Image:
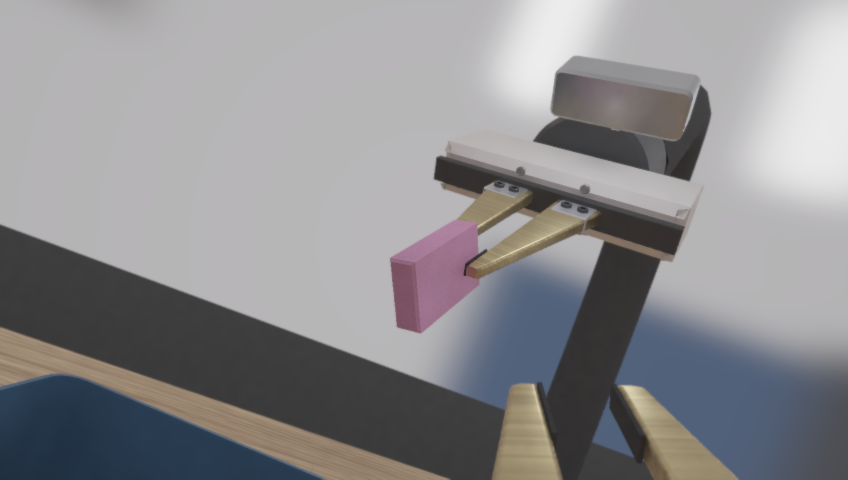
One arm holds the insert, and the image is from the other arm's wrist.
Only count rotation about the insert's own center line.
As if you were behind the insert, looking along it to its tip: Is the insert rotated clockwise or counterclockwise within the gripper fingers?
Clockwise
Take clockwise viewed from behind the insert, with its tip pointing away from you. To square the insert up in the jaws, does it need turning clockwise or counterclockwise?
Counterclockwise
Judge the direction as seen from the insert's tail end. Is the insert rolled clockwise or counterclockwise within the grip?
Clockwise
